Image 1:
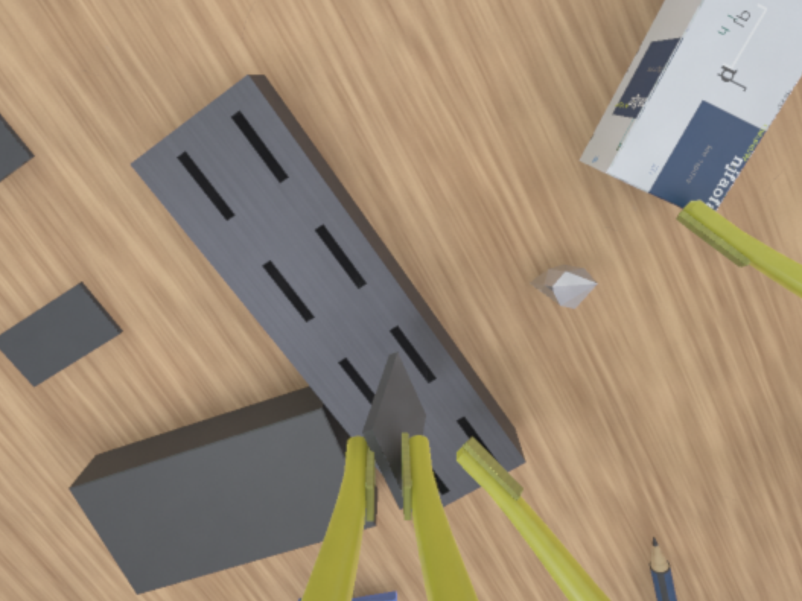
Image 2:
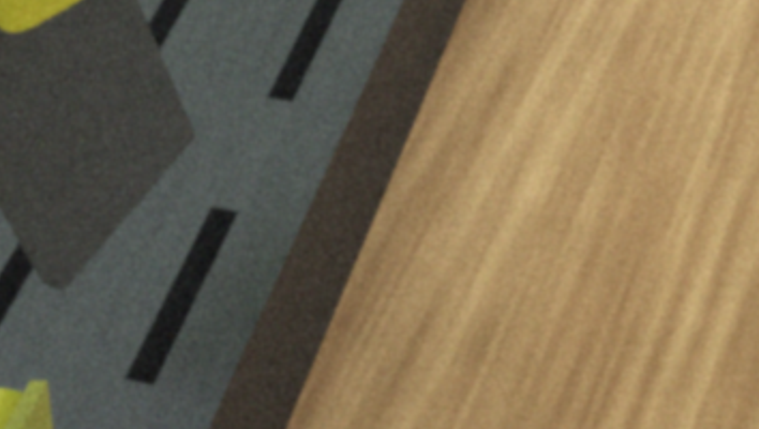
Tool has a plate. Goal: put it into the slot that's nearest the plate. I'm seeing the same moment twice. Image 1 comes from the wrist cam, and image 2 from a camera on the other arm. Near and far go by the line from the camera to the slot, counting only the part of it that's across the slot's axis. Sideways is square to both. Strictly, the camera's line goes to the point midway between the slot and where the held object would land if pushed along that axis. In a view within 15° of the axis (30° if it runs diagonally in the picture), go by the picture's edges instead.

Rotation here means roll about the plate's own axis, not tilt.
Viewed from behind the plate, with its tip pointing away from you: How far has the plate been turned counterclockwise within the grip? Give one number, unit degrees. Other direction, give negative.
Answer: +23
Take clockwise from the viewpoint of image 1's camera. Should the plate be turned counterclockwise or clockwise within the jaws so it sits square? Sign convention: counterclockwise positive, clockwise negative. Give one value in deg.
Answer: -23
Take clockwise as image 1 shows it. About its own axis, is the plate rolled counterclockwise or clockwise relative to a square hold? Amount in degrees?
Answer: 23 degrees counterclockwise
